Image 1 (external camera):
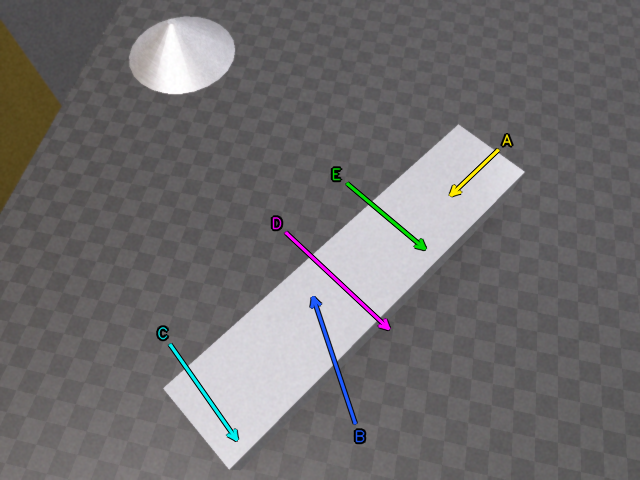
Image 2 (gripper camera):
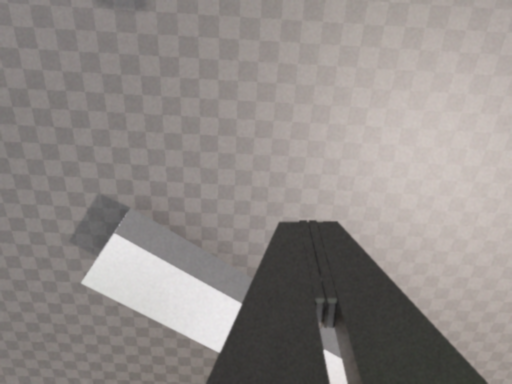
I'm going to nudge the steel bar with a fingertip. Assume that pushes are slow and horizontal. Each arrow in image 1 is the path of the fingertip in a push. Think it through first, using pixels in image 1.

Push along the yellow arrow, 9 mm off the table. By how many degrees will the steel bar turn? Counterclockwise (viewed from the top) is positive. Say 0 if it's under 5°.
Center of mass: (360, 280)
Path: (497, 150) to (451, 194)
Looking along the push, its line passes 1 mm right of the center of mass.
That leaves almost no lever to turn it.
Answer: 0
